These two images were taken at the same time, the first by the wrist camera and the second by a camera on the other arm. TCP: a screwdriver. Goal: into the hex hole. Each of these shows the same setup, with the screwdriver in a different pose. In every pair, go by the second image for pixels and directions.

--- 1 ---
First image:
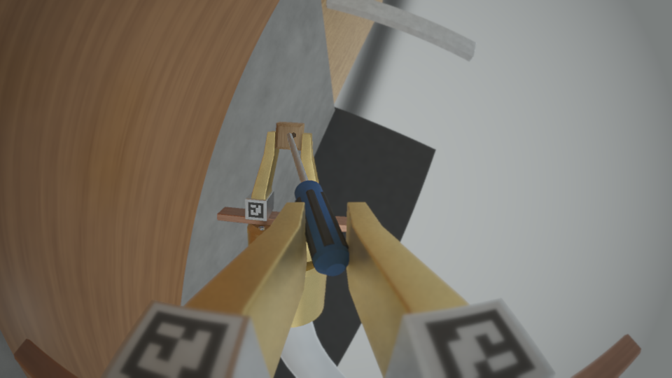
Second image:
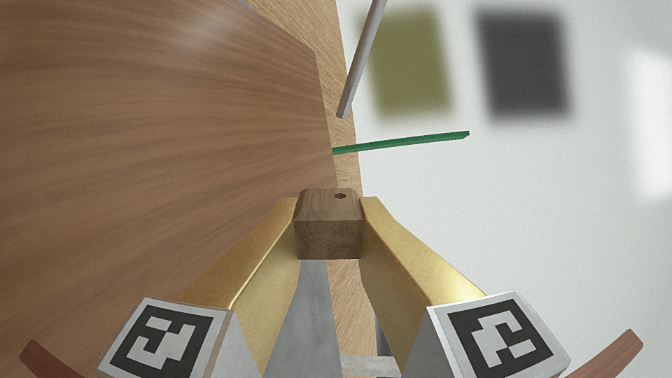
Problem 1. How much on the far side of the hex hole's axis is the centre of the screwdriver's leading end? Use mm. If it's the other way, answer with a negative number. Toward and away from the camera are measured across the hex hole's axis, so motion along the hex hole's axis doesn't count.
2.9
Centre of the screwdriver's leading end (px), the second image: [341, 117]
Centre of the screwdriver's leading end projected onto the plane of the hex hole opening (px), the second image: [340, 191]

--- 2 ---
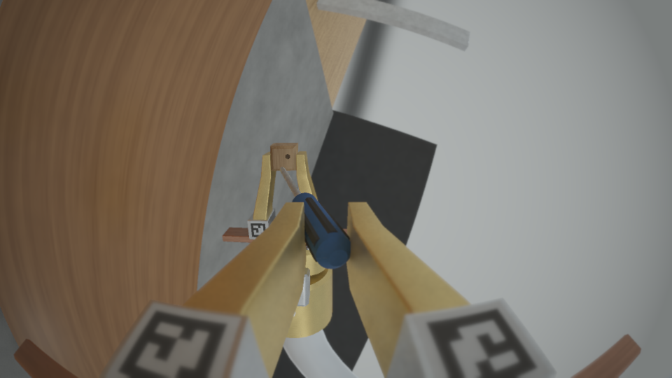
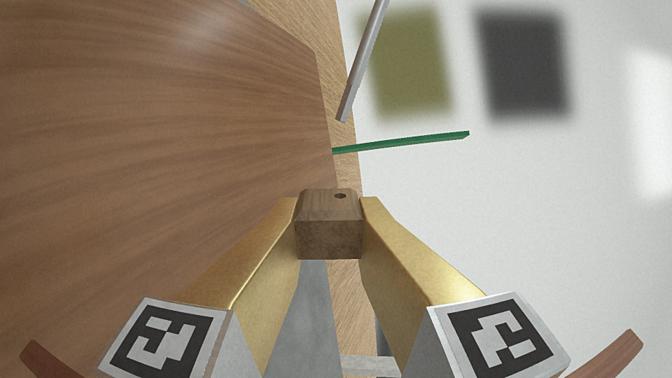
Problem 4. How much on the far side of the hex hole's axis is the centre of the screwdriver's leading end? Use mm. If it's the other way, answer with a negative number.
-3.3
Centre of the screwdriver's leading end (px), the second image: [340, 120]
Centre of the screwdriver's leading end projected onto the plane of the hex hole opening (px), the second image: [340, 200]

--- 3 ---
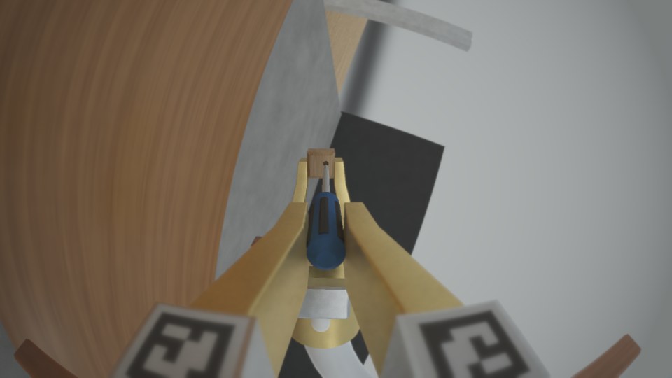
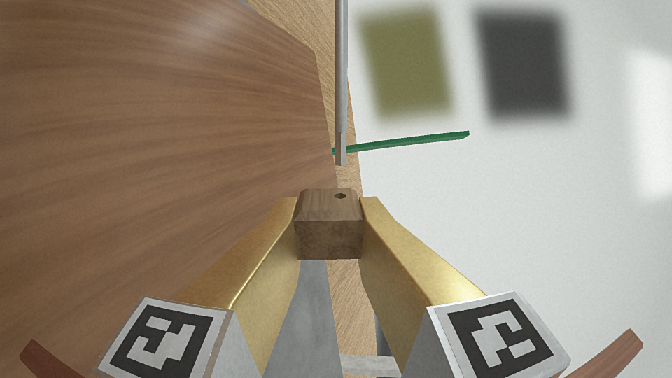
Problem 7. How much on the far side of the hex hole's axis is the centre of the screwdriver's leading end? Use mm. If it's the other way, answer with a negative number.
0.0
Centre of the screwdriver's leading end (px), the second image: [340, 164]
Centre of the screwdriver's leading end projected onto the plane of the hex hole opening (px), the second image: [340, 195]

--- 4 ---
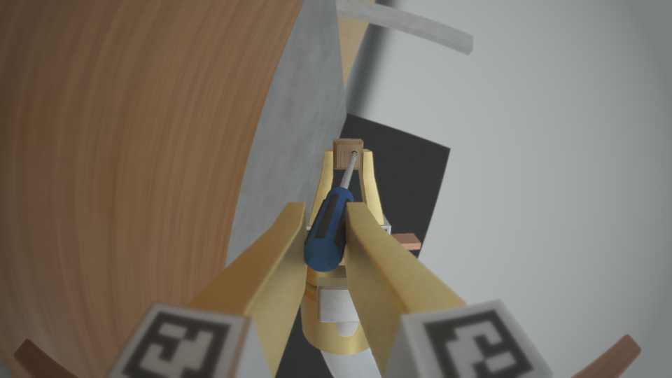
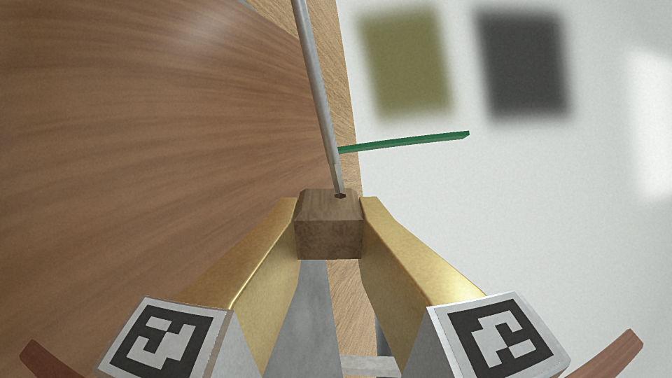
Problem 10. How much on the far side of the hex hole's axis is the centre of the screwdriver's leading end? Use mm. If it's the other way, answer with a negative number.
-0.1
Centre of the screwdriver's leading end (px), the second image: [340, 190]
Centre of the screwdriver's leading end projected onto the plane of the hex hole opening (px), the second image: [340, 195]

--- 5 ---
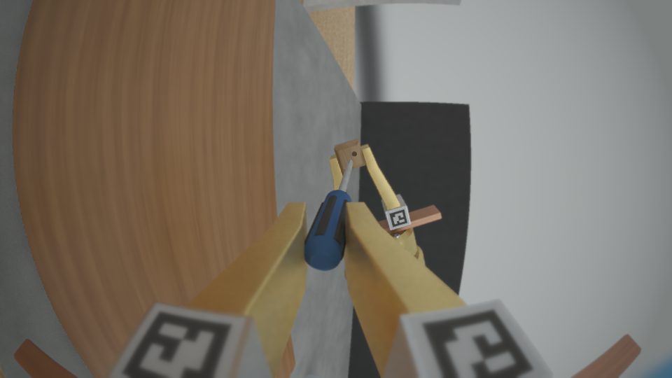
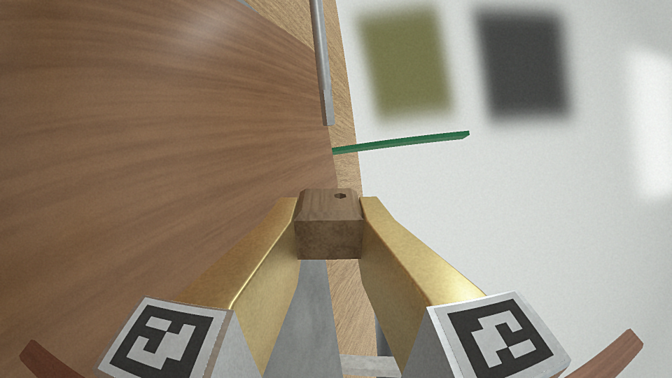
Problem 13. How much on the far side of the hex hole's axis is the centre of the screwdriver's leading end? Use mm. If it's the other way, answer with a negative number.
0.1
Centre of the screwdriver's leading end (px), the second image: [329, 125]
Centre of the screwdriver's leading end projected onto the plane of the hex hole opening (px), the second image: [329, 195]

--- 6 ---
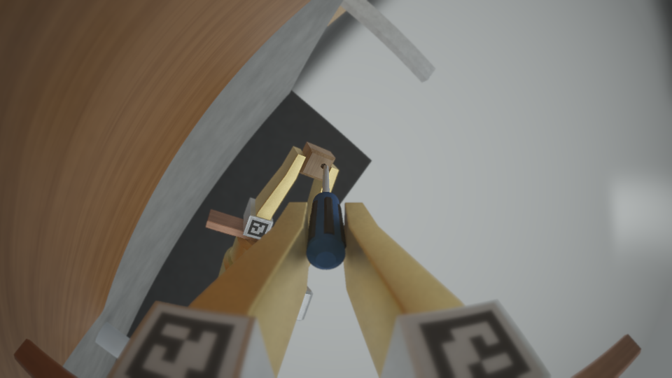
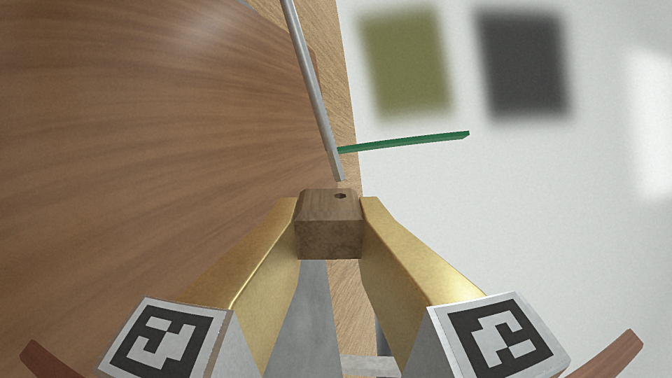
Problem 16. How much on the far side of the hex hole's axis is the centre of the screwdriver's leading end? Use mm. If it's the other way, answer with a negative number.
1.2
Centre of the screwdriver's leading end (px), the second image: [340, 179]
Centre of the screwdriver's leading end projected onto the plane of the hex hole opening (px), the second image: [340, 194]
